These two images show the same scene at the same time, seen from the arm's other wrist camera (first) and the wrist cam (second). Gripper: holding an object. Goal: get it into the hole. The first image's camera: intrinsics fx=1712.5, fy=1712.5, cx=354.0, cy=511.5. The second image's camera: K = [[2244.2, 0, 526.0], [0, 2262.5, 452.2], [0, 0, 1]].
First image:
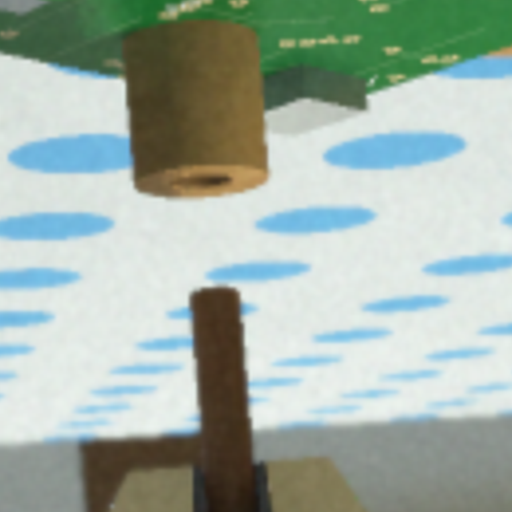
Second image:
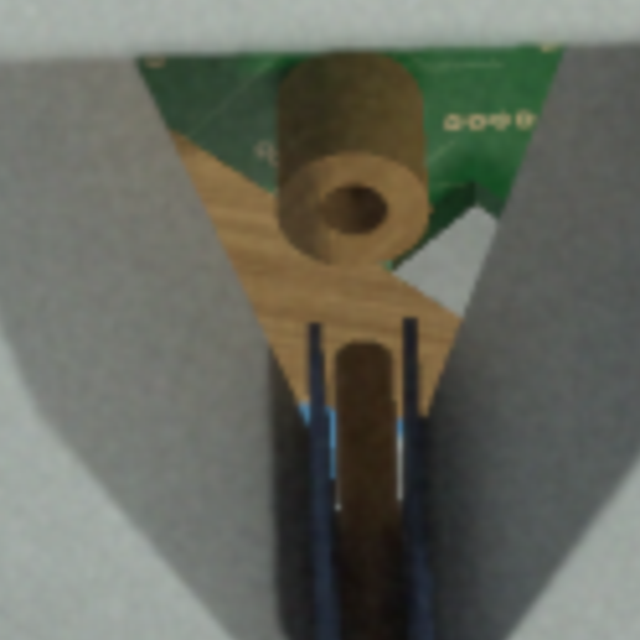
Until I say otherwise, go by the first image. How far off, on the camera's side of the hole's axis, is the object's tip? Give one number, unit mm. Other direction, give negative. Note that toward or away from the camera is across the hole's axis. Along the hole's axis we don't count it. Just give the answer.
-8.3
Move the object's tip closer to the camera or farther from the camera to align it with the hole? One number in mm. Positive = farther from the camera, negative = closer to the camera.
-8.3
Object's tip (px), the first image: [214, 290]
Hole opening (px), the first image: [201, 182]
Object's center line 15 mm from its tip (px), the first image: [227, 443]
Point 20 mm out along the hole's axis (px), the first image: [219, 396]
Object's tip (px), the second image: [363, 358]
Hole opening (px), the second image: [353, 211]
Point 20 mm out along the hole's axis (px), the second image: [360, 391]
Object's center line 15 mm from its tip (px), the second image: [368, 497]
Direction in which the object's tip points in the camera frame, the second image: [-0.08, -0.75, 0.66]
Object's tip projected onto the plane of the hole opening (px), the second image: [360, 283]
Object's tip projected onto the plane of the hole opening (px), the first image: [207, 202]
